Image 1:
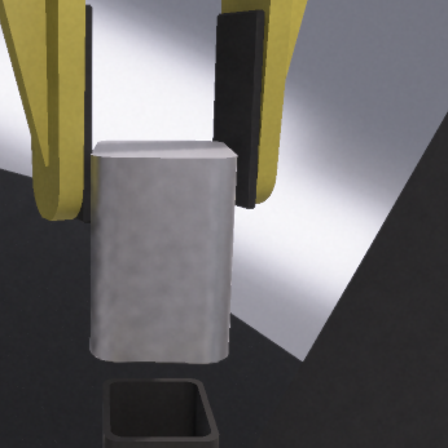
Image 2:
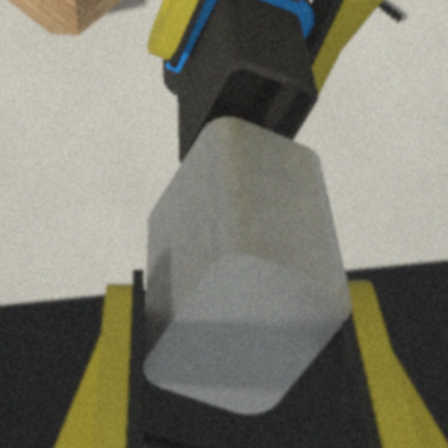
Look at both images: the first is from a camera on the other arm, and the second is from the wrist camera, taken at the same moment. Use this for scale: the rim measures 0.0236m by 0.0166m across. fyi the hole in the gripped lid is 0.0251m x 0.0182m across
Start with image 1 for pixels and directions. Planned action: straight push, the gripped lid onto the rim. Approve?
Not yet. Twist the gripped lid 3° counterclockwise, as seen from its back end. Move the gripped lid 6 mm towards the camera. Then push it straight on.
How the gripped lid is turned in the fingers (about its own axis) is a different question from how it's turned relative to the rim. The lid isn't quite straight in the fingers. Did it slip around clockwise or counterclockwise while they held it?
It slipped around clockwise, 27 degrees.
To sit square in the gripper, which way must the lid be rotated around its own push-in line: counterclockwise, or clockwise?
It must be rotated counterclockwise, by 27 degrees.
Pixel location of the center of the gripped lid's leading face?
(157, 333)
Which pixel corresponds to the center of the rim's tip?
(156, 407)
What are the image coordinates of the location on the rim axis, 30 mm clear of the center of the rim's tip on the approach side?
(160, 216)
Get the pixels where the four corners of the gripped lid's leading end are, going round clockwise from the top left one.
(98, 307), (214, 309), (231, 365), (88, 362)
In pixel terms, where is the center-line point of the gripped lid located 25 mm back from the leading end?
(161, 177)
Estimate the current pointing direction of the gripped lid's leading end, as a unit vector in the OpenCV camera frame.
[0.00, 0.97, 0.24]
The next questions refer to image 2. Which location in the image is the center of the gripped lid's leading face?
(232, 193)
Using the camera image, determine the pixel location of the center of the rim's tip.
(247, 127)
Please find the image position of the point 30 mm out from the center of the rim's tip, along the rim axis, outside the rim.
(264, 256)
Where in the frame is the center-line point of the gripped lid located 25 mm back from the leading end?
(243, 312)
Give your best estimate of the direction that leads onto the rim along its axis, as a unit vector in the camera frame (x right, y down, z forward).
[0.00, -0.49, 0.87]
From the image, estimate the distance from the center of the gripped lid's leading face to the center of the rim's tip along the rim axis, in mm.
10 mm
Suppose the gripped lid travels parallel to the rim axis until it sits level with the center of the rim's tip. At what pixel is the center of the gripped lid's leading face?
(228, 155)
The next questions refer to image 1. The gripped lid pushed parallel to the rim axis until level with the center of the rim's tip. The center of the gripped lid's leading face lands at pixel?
(156, 390)
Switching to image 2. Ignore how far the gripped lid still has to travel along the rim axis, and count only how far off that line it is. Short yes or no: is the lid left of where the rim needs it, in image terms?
Yes
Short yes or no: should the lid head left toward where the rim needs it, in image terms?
No
